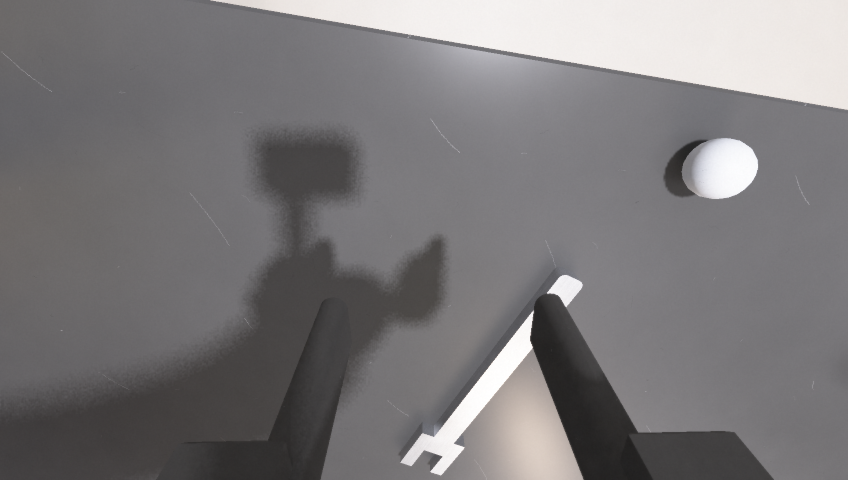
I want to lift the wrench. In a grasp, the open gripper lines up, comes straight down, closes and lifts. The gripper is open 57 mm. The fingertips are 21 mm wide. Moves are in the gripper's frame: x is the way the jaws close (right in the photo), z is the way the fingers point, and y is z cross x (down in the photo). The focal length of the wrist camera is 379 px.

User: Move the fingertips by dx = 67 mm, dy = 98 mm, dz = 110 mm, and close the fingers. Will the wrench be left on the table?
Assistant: Yes.

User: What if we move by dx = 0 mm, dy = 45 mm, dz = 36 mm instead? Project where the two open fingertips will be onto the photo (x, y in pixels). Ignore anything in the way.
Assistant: (373, 351) and (499, 349)

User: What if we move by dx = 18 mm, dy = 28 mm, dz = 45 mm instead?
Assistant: (412, 309) and (537, 307)
